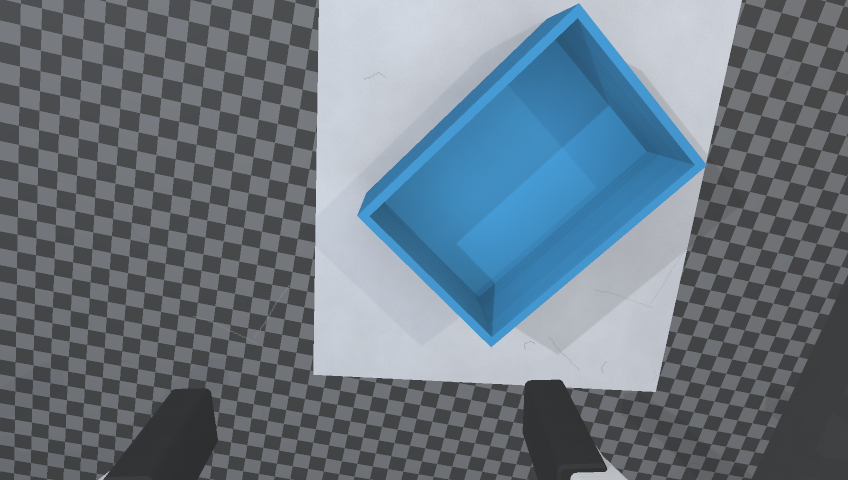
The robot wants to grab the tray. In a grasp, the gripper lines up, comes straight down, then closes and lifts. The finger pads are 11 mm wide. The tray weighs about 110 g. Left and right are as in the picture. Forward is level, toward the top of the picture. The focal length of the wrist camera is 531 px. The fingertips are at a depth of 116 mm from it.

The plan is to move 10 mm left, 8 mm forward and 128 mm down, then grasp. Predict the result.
The fingers miss it, and close on air.
